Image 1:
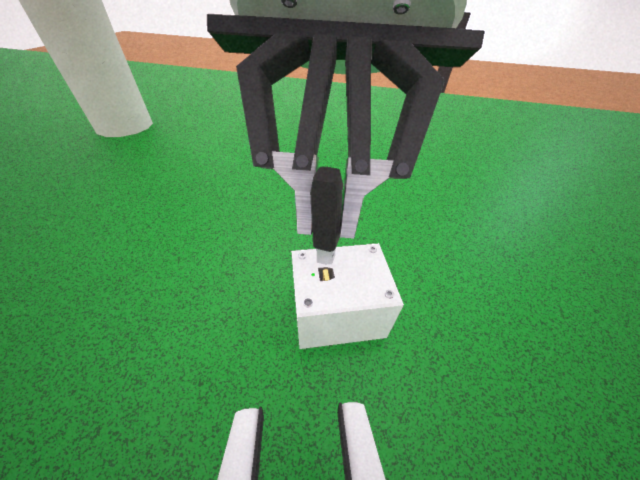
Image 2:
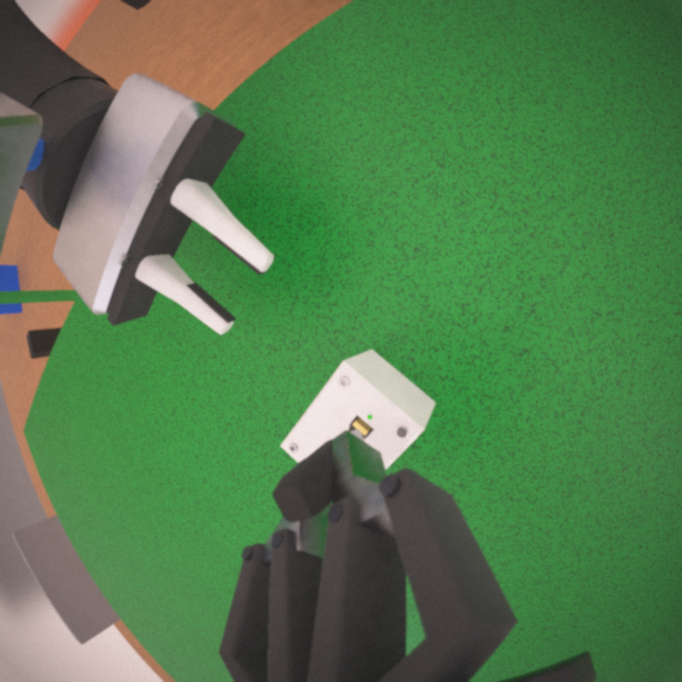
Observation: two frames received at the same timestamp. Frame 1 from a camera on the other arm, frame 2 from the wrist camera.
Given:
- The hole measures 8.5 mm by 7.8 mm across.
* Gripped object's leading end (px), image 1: (326, 258)
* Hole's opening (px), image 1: (326, 273)
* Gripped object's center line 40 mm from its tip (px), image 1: (326, 189)
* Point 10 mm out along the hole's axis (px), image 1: (327, 261)
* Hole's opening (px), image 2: (359, 429)
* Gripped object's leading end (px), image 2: (355, 441)
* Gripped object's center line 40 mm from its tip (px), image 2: (303, 492)
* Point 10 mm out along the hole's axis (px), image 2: (350, 438)
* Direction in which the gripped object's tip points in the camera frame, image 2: [0.37, -0.06, 0.93]
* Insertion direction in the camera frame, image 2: [0.39, -0.09, 0.92]
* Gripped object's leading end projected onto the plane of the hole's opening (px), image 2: (363, 432)
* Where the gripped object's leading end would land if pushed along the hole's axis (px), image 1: (325, 270)
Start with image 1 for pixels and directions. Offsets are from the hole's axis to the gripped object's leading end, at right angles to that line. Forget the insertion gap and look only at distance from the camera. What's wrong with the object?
Too far from the camera.
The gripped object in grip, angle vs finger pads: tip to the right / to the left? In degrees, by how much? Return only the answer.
Right, 3 deg
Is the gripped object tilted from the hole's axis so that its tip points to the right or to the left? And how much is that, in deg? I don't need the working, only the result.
Right, 2 deg
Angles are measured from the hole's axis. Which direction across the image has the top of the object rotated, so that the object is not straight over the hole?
Left
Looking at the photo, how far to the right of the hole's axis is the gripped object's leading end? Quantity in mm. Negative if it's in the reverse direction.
0
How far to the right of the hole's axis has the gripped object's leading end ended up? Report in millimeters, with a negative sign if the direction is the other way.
0
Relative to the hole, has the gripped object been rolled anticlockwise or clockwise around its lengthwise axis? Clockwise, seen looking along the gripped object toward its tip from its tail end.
Clockwise
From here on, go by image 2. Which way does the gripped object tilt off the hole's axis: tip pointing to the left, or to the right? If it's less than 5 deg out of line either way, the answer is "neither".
neither
